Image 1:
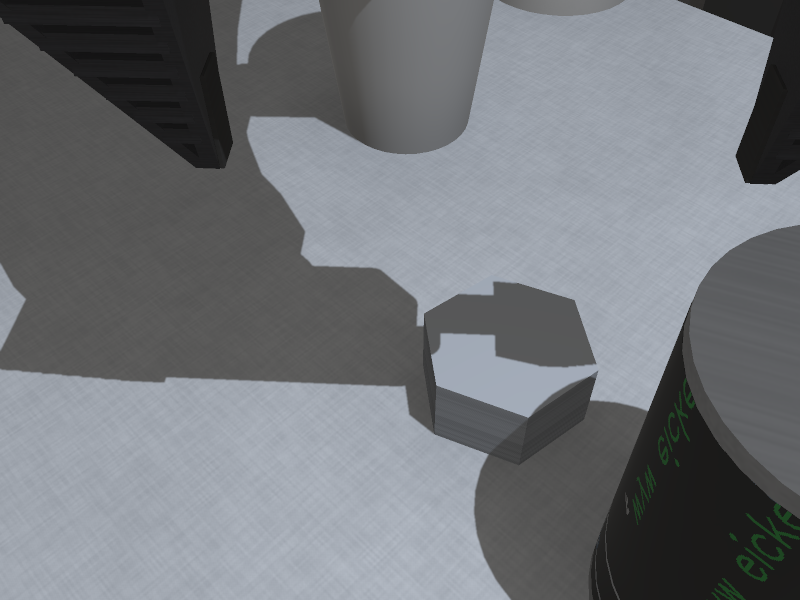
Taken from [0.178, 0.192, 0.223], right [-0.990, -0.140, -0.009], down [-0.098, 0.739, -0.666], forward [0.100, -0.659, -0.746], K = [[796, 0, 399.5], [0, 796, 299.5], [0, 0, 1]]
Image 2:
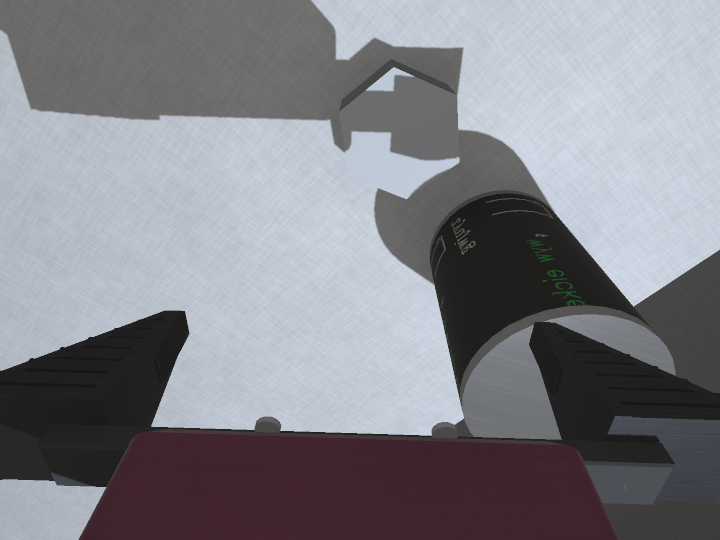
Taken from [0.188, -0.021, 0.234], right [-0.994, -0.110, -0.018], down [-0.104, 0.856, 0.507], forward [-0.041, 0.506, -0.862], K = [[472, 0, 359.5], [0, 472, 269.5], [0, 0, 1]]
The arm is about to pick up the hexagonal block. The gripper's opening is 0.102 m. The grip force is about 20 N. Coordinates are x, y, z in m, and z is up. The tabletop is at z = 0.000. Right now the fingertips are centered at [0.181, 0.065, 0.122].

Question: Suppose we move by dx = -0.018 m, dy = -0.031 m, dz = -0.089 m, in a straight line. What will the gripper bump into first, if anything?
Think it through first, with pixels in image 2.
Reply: Path of the gripper's tip: [359, 327] to [413, 147]
Height above the table: 0.122 m to 0.034 m
Nothing is in the way.
Answer: Nothing

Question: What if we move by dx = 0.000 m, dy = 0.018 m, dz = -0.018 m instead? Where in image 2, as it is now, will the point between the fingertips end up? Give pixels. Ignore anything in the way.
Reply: [354, 337]

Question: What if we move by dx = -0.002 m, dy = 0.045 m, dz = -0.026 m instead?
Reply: [353, 377]

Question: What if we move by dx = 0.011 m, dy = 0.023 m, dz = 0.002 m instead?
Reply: [316, 387]

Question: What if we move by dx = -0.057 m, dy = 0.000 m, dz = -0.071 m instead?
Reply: [494, 240]

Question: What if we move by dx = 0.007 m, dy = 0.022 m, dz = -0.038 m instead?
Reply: [337, 310]

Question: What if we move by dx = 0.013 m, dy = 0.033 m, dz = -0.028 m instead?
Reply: [316, 348]

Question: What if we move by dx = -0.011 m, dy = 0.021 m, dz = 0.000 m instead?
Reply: [386, 383]

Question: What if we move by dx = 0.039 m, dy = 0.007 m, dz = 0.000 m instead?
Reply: [226, 335]
